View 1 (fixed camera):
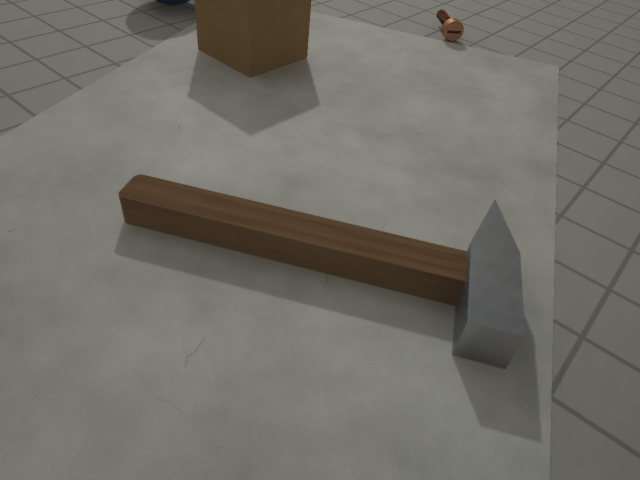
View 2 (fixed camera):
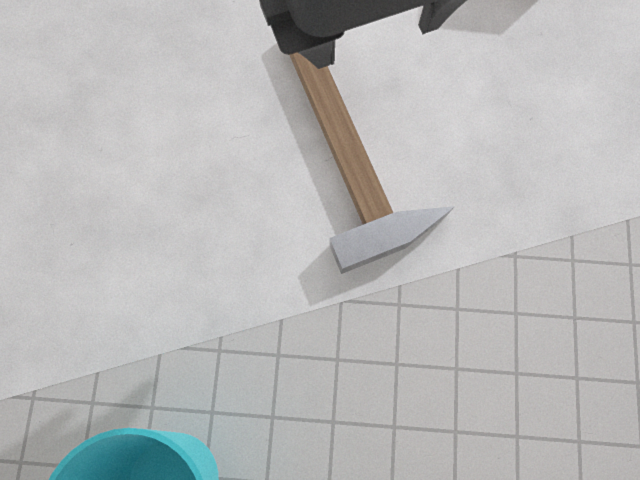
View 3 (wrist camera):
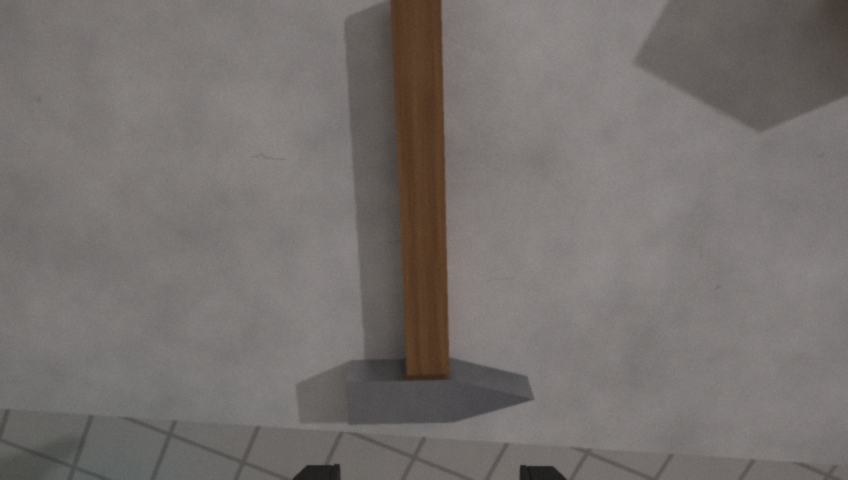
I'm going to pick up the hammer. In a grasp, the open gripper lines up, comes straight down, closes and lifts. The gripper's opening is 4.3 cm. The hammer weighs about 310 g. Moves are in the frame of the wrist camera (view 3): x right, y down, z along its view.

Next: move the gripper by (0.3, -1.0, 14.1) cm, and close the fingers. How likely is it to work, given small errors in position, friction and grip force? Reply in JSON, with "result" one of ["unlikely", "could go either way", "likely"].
{"result": "could go either way"}

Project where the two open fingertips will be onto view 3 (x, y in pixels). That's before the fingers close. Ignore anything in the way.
(386, 338) and (478, 339)

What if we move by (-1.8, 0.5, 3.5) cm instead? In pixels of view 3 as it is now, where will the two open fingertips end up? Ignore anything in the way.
(297, 446) and (441, 446)

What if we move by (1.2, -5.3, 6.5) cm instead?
(399, 250) and (523, 250)

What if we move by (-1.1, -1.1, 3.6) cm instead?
(321, 392) and (465, 393)

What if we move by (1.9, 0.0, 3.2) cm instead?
(419, 432) and (566, 433)

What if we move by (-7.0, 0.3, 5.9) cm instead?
(155, 415) and (283, 416)

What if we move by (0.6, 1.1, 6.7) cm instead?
(383, 432) and (506, 432)

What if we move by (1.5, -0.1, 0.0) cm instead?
(404, 468) and (582, 469)
